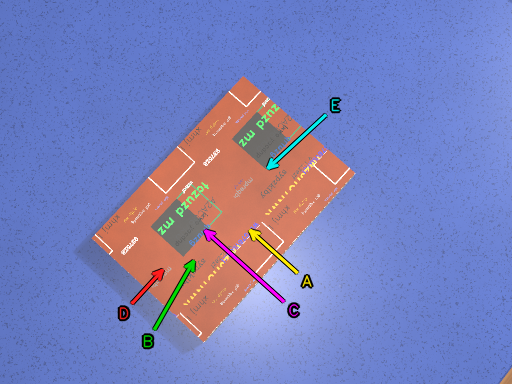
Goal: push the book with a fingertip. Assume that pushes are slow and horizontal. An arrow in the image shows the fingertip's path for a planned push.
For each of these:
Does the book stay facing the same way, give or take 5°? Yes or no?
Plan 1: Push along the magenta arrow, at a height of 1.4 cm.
No
